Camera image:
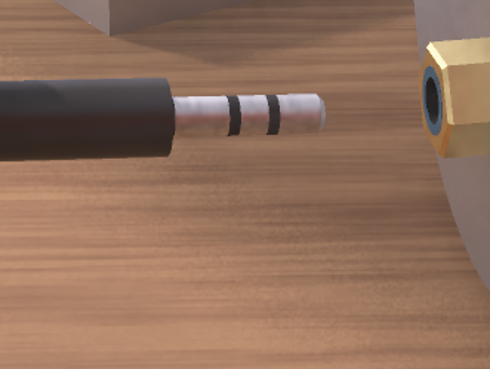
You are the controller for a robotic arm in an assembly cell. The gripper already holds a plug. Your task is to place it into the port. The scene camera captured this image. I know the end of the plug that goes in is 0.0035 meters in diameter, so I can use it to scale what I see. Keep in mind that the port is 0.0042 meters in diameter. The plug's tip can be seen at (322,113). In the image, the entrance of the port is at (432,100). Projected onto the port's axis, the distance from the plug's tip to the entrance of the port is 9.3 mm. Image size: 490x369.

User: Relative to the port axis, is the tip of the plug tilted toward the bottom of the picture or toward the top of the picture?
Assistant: Down
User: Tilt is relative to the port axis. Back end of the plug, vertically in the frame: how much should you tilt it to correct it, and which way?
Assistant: 4°, down
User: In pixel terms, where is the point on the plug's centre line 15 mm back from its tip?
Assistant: (154,117)
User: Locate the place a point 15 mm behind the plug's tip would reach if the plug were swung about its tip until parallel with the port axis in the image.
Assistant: (154,128)
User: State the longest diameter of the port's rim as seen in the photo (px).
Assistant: 48
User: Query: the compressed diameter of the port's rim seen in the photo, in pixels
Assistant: 13
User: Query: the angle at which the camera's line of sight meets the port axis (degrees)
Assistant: 74
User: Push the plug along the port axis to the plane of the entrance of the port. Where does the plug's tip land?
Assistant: (422,104)
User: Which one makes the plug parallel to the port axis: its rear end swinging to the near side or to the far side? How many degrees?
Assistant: 1° to the far side
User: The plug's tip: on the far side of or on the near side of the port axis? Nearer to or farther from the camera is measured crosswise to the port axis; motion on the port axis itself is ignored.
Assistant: Far side
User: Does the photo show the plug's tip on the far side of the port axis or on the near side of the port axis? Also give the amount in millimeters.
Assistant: 3.4 mm to the far side
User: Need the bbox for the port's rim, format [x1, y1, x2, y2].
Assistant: [425, 76, 439, 124]
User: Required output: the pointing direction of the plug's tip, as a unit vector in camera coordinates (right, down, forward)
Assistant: [0.95, -0.05, 0.29]
